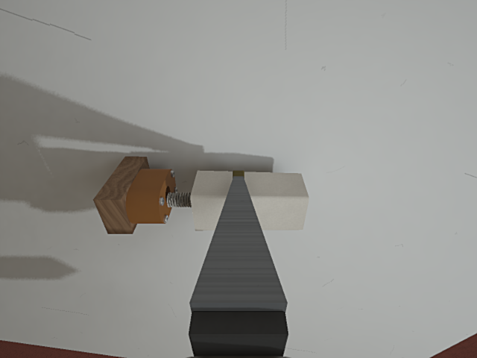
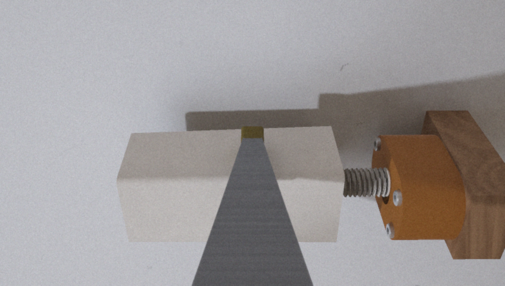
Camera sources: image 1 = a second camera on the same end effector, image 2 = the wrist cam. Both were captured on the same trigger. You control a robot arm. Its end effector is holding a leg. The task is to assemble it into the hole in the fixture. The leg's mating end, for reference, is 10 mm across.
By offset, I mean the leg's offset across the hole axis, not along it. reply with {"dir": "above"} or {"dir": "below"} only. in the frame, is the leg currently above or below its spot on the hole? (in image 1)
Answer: {"dir": "below"}
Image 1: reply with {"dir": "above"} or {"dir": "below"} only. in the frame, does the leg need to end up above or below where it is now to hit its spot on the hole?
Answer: {"dir": "above"}
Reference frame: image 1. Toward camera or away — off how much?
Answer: 1.5 mm away from the camera.
